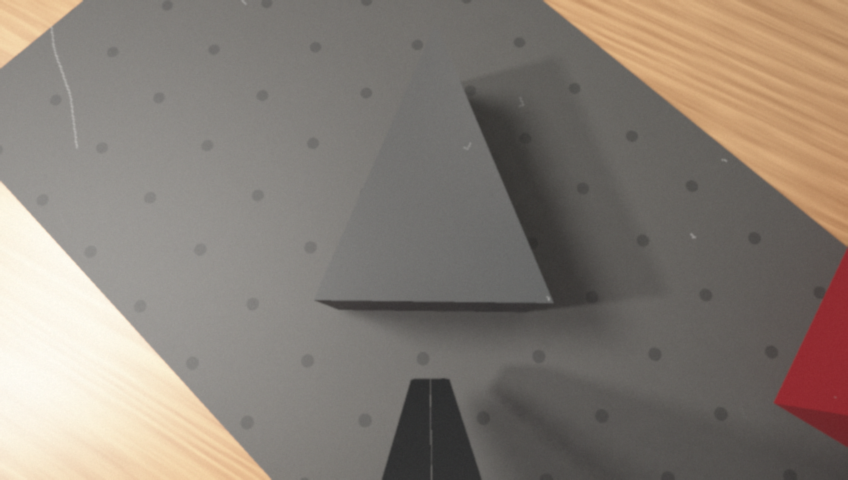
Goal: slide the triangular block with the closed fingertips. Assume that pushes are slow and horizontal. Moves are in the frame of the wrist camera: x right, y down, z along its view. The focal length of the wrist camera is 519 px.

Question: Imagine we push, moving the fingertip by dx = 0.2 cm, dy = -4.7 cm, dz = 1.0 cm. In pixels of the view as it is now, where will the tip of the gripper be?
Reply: [434, 234]

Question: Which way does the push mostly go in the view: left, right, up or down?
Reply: up

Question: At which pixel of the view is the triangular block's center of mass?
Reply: [433, 219]

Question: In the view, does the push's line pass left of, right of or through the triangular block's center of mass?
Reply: Through it

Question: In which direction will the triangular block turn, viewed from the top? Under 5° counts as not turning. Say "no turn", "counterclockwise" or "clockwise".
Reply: no turn
